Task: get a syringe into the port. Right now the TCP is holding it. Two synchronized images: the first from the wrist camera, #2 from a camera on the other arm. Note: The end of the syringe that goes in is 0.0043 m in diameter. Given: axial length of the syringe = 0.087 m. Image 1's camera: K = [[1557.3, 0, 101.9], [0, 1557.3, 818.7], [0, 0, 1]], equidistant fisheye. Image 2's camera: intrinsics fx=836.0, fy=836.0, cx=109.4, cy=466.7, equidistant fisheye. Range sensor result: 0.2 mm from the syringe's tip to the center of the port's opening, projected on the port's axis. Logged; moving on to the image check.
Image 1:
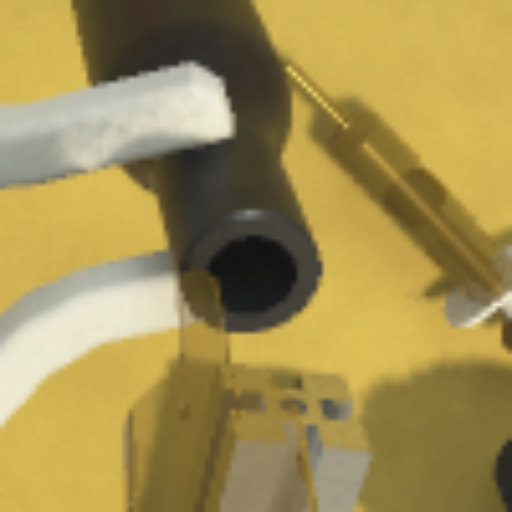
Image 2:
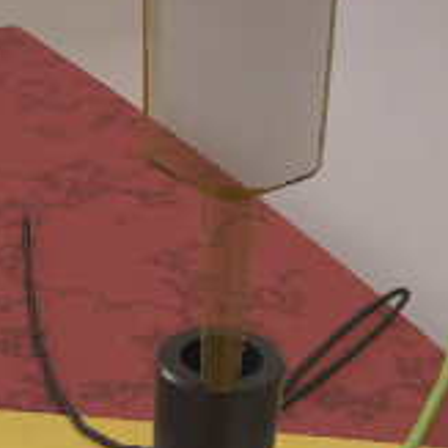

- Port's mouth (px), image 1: x=251, y=276
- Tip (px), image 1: x=197, y=286
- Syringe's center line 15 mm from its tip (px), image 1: x=208, y=387
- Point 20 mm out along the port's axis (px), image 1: x=295, y=414
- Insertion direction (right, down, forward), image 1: [-0.09, -0.77, 0.63]
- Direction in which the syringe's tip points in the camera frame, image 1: [-0.01, -0.77, 0.63]
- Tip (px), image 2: x=219, y=381
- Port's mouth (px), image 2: x=221, y=356
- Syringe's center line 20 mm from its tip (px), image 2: x=232, y=168
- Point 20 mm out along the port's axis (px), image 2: x=237, y=147
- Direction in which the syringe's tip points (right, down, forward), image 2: [0.03, 0.73, 0.69]
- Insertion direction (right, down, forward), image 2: [0.00, 0.78, 0.63]
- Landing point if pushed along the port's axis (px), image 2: x=219, y=383
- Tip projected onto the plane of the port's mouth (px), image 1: x=196, y=284
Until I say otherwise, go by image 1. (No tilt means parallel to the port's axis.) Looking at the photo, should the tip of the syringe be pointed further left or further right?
It should be pointed further left.
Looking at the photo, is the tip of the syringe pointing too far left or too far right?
It's pointing too far right.
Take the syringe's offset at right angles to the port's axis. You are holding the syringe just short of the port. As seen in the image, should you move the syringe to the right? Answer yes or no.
Yes
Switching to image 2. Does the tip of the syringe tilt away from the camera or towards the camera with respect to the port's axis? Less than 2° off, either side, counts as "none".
Away
